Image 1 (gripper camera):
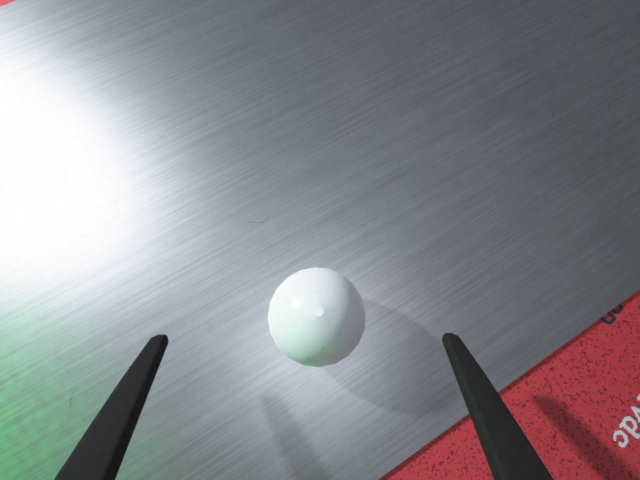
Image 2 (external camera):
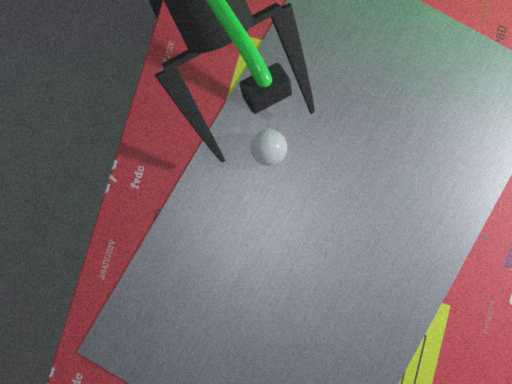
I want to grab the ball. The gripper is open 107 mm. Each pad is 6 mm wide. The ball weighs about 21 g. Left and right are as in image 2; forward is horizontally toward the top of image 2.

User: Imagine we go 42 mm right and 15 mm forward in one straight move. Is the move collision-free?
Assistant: No
